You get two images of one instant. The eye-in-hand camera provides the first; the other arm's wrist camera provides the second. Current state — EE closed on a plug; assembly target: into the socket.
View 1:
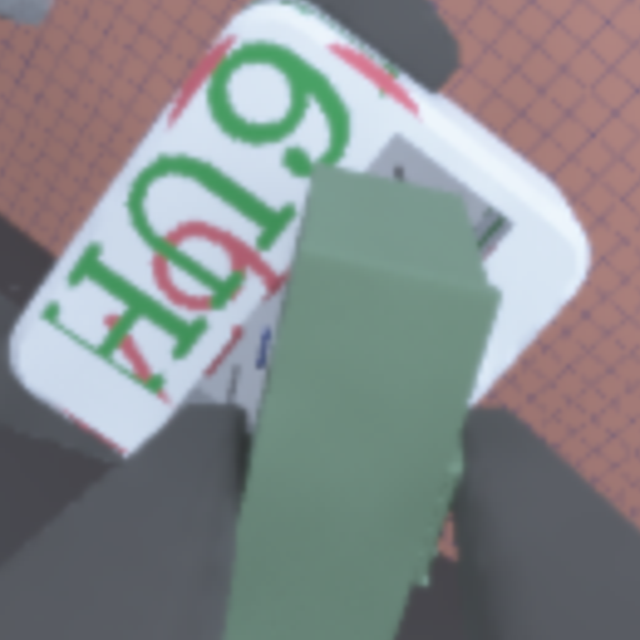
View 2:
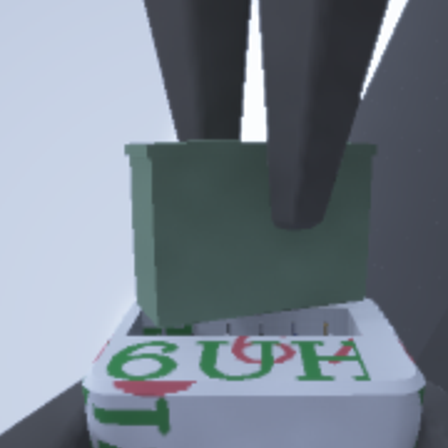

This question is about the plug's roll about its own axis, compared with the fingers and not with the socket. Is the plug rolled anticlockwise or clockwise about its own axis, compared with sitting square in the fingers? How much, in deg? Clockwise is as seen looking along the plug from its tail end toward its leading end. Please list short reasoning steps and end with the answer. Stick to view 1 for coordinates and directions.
Across its leading end, its midline runs from (272, 343) to (411, 373)
Square in the fingers, that would run from (270, 357) to (413, 359)
So it's rolled about 13° clockwise
Final answer: 13° clockwise
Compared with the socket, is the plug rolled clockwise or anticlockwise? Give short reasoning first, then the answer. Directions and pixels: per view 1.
Across its leading end, its midline runs from (272, 343) to (411, 373)
Matched to the socket, that would run from (284, 318) to (397, 398)
So it's rolled about 24° anticlockwise
Final answer: Anticlockwise
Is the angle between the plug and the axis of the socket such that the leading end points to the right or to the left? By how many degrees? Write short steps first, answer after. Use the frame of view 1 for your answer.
Leading end at (342, 358)
20 mm back along its center line: (339, 455)
If it were straight, that would be at (338, 453)
The difference has a component of 1.1 px to the right
At about 11.69 px/mm, that's 1.1 / 11.69 = 0.1 mm
Its tail end leans asin(0.1 / 20) = 0° that way
Final answer: 0°
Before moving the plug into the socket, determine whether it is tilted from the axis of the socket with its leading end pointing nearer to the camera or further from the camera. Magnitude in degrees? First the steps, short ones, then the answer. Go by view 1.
Leading end at (342, 358)
20 mm back along its center line: (339, 455)
If it were straight, that would be at (338, 453)
The difference has a component of 1.5 px further from the camera
At about 10.24 px/mm, that's 1.5 / 10.24 = 0.1 mm
Its tail end leans asin(0.1 / 20) = 0° that way
Final answer: 0°
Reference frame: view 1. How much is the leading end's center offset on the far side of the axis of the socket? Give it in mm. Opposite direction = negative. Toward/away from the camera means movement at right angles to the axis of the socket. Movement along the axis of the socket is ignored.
+2.5
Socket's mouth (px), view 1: (333, 325)
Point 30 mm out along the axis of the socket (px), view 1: (325, 470)
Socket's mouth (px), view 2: (244, 320)
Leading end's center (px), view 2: (252, 302)
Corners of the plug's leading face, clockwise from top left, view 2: (136, 305), (324, 282), (365, 301), (158, 329)
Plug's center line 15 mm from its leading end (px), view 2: (252, 219)
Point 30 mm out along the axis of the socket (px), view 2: (243, 149)
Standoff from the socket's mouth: 2.7 mm
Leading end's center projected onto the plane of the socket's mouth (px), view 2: (252, 316)
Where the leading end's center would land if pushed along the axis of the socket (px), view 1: (342, 348)
